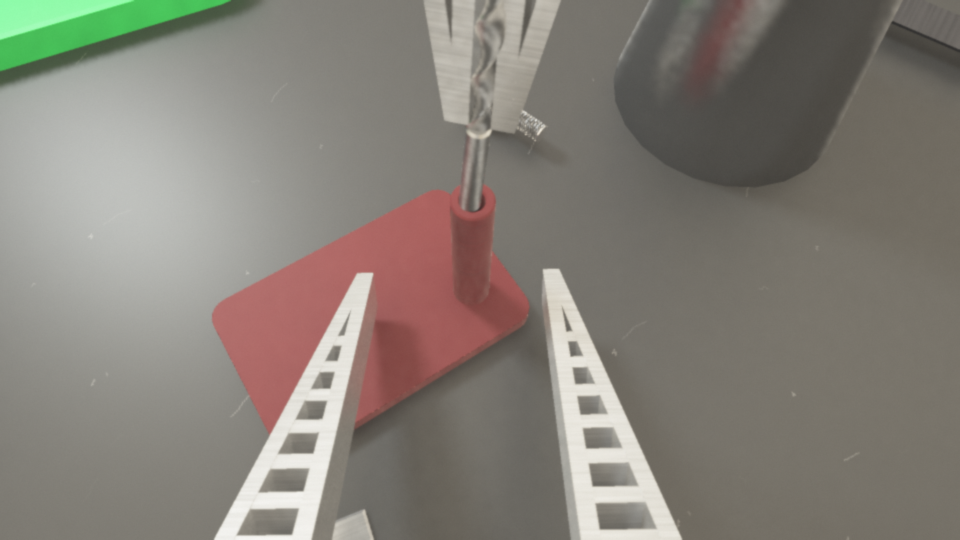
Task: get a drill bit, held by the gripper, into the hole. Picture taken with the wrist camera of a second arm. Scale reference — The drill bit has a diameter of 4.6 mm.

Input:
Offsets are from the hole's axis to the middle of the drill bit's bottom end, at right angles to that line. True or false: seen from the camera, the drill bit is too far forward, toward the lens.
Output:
True
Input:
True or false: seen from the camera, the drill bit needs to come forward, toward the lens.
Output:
False
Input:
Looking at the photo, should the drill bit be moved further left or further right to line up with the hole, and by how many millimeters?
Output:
Further right, 0.7 mm
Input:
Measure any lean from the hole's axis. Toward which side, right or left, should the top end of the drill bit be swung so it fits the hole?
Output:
left
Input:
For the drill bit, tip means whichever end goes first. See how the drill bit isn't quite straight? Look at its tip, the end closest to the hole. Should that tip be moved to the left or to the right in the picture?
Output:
Right
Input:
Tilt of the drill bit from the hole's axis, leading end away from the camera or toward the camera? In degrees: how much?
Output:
Away, 1.0°
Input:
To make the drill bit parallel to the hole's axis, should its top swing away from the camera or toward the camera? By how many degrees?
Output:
Away, 1.0°
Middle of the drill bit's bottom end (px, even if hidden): [469, 203]
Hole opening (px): [472, 200]
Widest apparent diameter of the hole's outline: 26 px
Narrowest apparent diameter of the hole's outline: 22 px
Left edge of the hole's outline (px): [459, 199]
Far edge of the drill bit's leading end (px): [469, 195]
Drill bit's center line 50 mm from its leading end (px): [491, 23]
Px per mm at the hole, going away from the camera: 4.0
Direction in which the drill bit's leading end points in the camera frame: [-0.08, 0.43, 0.90]
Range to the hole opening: 14.5 cm
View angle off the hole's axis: 31.9°
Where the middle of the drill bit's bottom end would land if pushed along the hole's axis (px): [469, 211]
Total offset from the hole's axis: 3.0 mm
